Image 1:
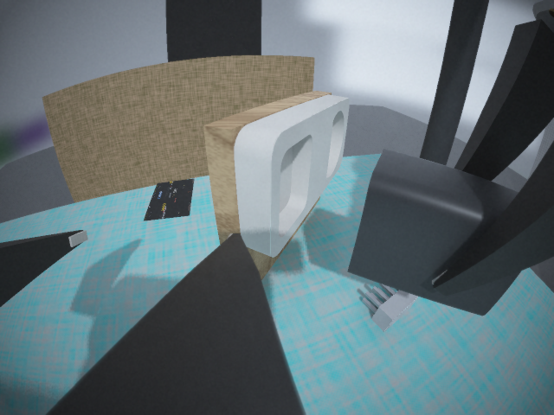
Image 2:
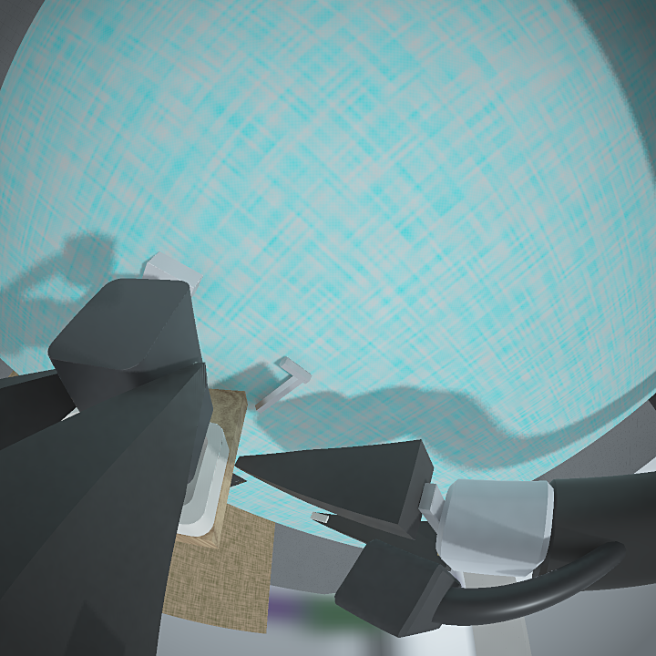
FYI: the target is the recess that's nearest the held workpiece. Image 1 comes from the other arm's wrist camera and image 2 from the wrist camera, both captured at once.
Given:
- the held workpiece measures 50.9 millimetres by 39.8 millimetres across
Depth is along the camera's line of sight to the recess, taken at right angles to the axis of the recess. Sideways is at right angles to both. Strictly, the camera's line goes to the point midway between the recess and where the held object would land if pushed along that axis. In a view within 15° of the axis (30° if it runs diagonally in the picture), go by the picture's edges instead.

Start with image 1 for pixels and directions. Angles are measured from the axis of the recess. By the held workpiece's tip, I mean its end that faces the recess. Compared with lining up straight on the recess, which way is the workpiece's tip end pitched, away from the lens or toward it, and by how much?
Away from the lens, 3.5°
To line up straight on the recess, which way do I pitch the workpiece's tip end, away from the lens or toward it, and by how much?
Toward the lens, 3.5°
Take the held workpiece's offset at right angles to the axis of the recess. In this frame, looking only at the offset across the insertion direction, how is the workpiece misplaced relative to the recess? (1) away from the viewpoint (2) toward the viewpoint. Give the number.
2
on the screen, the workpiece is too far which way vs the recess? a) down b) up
a
